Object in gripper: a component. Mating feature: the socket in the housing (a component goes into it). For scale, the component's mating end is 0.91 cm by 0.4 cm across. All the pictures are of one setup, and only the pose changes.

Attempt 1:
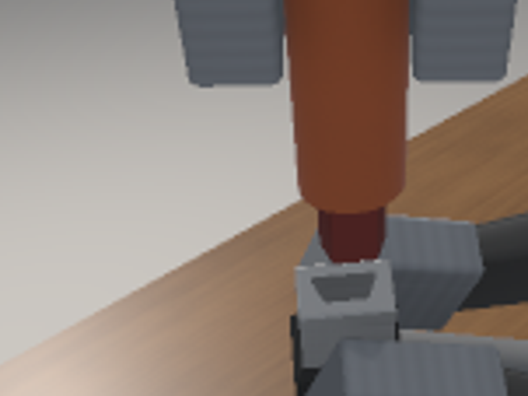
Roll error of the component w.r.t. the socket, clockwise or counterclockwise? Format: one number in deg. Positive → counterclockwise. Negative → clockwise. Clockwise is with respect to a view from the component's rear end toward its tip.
1
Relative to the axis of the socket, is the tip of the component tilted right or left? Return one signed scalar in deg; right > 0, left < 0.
0
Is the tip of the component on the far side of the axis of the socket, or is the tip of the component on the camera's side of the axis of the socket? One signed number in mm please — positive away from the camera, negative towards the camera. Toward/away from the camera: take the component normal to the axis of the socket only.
0.6
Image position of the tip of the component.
[354, 250]
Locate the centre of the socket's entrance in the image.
[344, 287]

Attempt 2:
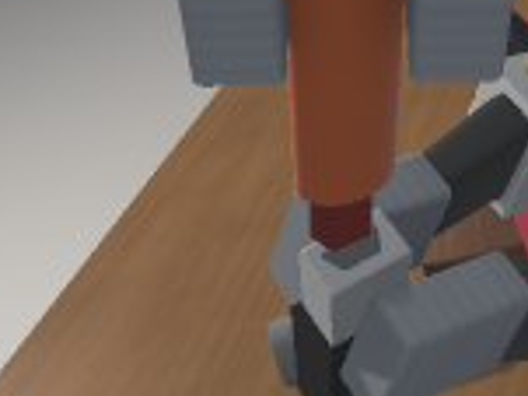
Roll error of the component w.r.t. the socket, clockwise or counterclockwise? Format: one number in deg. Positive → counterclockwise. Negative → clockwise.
-5
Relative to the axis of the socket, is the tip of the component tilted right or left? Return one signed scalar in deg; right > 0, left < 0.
-1
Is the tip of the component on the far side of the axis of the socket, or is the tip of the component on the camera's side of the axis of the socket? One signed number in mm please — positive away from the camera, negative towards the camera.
-0.6
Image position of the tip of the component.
[345, 233]
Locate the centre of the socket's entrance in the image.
[355, 250]

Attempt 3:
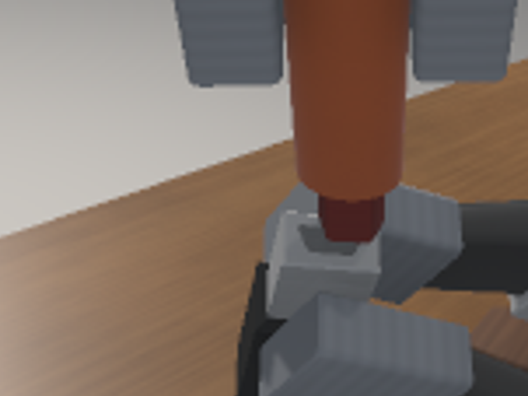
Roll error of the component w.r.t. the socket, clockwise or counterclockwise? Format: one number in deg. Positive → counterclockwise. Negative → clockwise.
-6
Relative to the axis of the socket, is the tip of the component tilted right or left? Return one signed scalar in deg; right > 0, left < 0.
11
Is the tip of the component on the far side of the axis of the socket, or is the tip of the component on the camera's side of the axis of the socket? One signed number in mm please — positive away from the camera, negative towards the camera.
1.9
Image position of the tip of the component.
[350, 230]
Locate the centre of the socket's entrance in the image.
[331, 240]

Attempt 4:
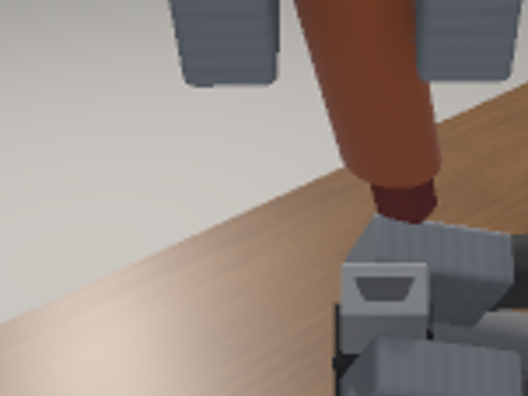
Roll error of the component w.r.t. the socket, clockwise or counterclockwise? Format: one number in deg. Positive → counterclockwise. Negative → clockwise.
-20
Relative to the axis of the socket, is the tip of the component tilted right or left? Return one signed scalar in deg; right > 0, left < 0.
8
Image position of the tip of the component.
[403, 208]
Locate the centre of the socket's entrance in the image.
[384, 288]

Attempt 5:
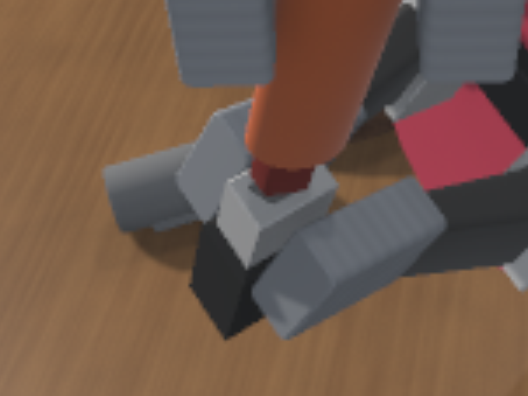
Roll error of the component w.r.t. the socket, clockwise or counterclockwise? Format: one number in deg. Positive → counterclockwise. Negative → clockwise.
-23
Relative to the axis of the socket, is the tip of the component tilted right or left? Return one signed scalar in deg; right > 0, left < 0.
1
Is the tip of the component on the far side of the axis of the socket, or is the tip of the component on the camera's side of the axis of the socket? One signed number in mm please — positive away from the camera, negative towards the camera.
0.0
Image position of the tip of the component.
[283, 181]
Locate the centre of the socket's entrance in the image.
[283, 182]

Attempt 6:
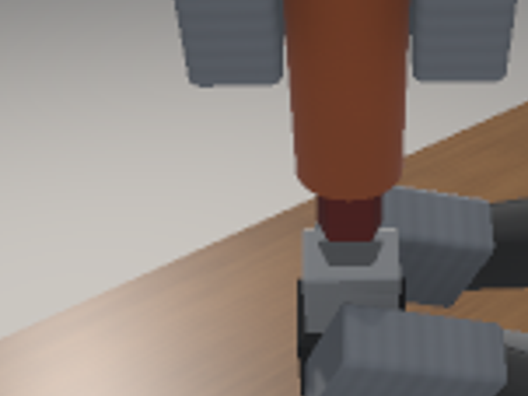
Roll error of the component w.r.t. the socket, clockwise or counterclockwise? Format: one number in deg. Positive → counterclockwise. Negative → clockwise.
0
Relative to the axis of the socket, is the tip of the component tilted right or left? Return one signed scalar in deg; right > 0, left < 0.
0
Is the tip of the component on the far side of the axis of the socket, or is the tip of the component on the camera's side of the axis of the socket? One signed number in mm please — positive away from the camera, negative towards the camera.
0.0
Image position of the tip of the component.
[350, 230]
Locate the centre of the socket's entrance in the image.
[350, 253]

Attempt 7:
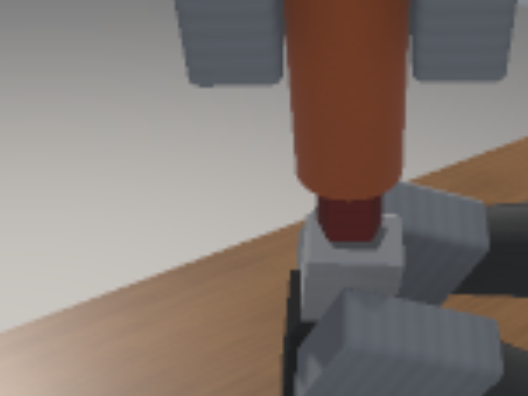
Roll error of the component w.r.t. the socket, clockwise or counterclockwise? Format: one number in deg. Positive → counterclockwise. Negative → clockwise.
0
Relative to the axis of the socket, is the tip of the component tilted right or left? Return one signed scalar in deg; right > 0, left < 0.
5
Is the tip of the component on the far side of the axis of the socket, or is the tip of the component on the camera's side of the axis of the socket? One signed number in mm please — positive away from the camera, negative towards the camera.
-2.1
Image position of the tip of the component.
[350, 230]
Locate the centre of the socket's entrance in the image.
[355, 237]

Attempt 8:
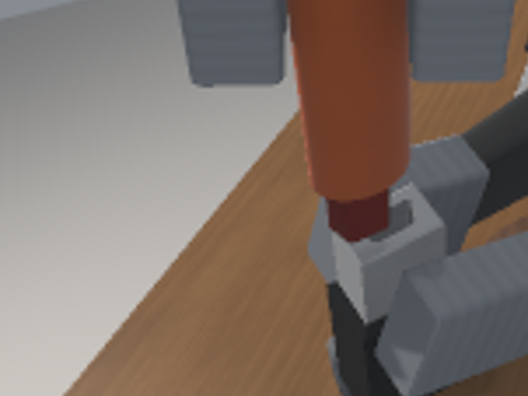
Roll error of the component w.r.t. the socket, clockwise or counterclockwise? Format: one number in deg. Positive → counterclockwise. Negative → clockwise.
-5
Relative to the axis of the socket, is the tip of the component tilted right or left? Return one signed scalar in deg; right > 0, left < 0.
-1
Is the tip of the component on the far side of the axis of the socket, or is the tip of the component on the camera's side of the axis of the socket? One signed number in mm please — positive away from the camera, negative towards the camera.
-1.8
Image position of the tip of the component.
[364, 225]
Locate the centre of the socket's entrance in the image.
[387, 222]
